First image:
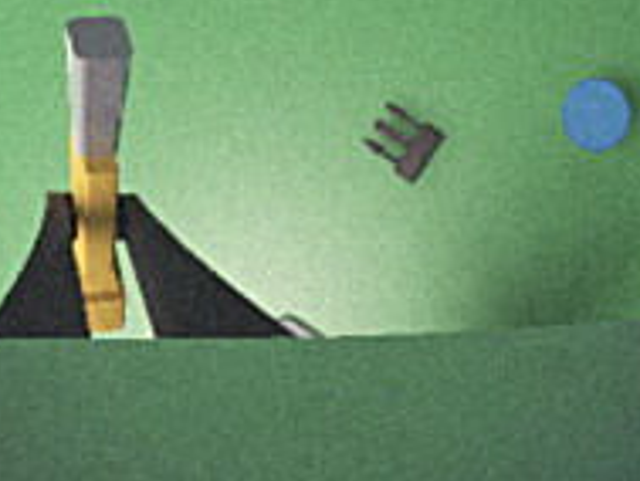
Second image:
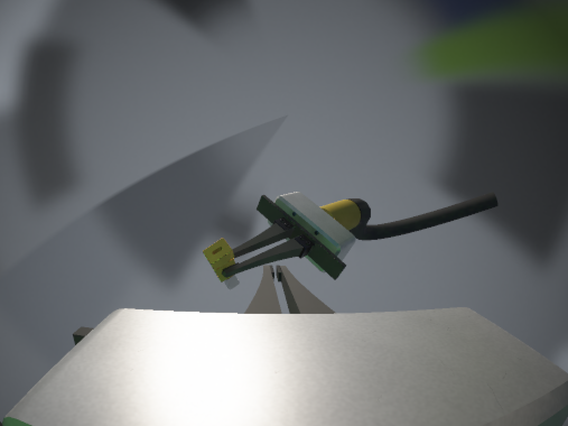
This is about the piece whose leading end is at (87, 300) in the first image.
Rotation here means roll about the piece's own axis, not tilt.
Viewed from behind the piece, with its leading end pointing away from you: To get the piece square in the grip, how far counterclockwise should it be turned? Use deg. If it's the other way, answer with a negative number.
-6

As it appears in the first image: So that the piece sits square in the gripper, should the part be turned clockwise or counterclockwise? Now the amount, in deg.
Clockwise, 6 deg

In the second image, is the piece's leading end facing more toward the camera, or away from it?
Toward
